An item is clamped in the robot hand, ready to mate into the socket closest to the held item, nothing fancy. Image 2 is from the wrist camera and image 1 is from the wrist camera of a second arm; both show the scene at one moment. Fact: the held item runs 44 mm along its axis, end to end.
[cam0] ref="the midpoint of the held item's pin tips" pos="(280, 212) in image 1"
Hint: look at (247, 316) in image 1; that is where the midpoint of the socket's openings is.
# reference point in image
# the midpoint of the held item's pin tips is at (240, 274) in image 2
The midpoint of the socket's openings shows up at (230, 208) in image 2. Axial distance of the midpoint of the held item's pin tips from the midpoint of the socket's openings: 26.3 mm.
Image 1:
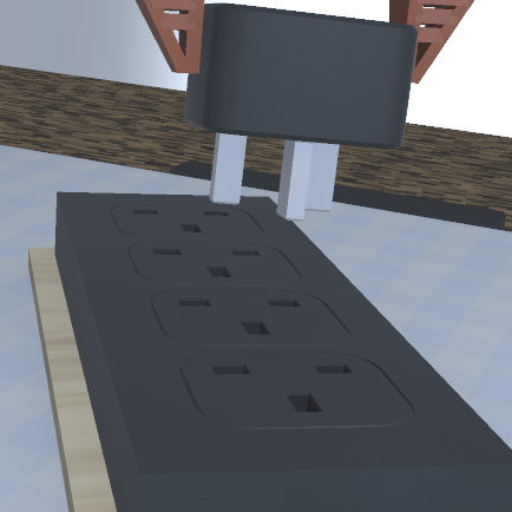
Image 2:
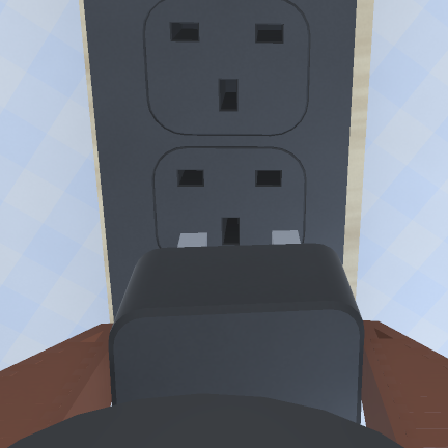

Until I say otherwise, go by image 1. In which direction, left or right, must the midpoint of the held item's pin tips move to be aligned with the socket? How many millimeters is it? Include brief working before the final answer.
Leading end at (280, 212), socket at (247, 316)
Gap along the axis ≈ 26.3 mm
Pushed straight in, it lands at (270, 323)
Its miss has a component of 23.3 px right
Scale that way ≈ 4.31 px/mm
Offset = 23.3 / 4.31 = 5.4 mm
So: 5.4 mm left

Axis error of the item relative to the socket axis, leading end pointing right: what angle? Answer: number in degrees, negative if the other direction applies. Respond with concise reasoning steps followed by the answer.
Leading end at (280, 212)
30 mm back along its center line: (296, 77)
If it were straight, that would be at (293, 78)
The difference has a component of 3.8 px right
At about 4.6 px/mm, that's 3.8 / 4.6 = 0.8 mm
Its rear end leans asin(0.8 / 30) = 2° that way, so its leading end points left
So: -2

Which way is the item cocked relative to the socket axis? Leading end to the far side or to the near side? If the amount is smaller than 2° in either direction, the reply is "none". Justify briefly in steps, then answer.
If it were straight, the item would be seen about 76° from end-on
It's seen about 83° from end-on
Its rear end leans 83 - 76 = 7° to the far side, so its leading end points to the near side
So: Near side

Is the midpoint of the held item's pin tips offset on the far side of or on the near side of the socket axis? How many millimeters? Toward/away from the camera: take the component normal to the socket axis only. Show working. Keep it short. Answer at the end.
Image 1: leading end at (280, 212), socket at (247, 316)
Image 2: leading end at (240, 274), socket at (230, 208)
Let g be the gap along the axis, d the offset away from image 1's camera, and s the offset to the right in image 1
s ≈ 5.4 mm
In image 1 it looks 23.7 mm out along the axis: 0.94 g + 0.33 d = 23.7
In image 2 it looks 15.7 mm out along the axis: 0.46 g - 0.88 d + 0.09 s = 15.7
Solving: g = 26.4 mm, d = -3.5 mm
So: 3.5 mm to the near side
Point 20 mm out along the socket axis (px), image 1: (254, 233)
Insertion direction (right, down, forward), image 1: [-0.07, 0.95, 0.31]
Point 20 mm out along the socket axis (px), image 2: (224, 244)
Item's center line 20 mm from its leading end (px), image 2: (240, 318)
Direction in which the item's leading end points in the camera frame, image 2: [-0.11, -0.21, 0.97]
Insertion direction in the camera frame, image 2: [-0.05, -0.32, 0.95]
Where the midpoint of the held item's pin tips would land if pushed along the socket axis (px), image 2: (245, 222)

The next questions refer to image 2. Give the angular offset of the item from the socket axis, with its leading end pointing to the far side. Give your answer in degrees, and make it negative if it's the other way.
7

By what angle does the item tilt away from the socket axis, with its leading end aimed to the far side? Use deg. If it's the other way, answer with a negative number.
7
